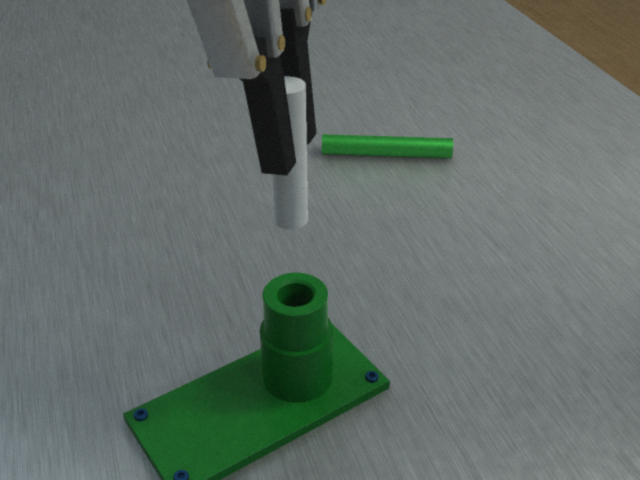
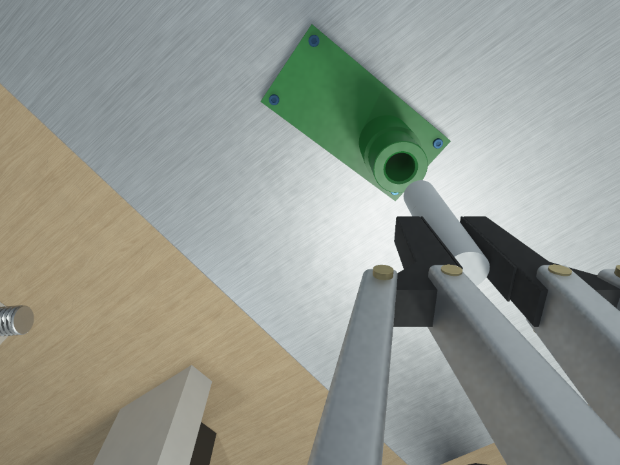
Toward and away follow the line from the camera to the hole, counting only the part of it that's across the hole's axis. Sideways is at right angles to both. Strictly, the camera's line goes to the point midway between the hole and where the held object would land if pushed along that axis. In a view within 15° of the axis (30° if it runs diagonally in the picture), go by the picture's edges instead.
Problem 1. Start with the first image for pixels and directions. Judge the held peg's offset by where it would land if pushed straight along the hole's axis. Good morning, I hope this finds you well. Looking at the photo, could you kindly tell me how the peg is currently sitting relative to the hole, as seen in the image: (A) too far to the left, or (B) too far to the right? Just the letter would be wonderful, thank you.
A

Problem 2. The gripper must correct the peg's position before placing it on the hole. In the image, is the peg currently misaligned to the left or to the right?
To the left

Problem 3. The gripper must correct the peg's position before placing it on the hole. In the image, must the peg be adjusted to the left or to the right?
To the right
